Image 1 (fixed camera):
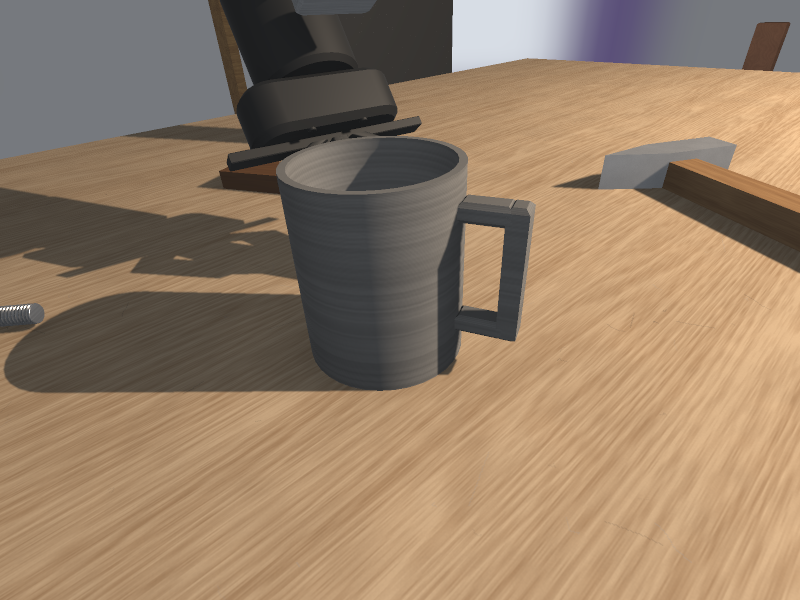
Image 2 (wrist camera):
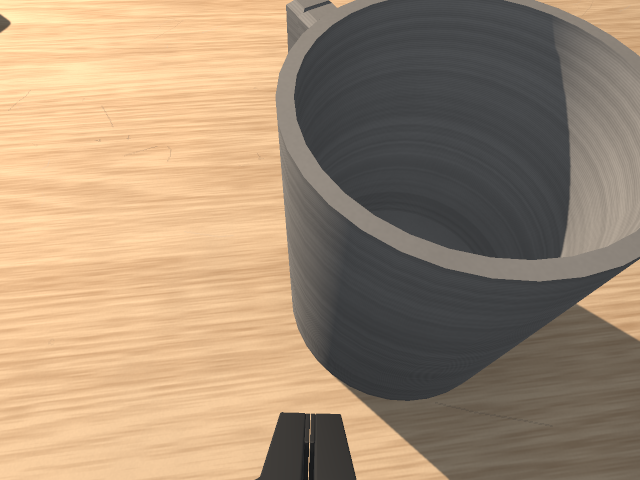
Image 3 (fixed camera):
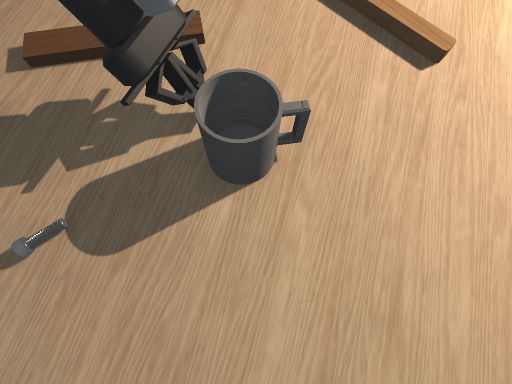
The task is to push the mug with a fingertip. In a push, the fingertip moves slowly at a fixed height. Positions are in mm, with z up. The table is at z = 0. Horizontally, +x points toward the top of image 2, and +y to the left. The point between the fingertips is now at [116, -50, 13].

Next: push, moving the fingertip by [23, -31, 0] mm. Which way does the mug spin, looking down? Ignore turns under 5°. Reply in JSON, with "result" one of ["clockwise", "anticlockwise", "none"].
{"result": "anticlockwise"}

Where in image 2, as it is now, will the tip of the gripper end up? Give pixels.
[408, 367]

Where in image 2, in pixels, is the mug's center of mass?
[405, 224]

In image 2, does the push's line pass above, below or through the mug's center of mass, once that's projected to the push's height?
Below it
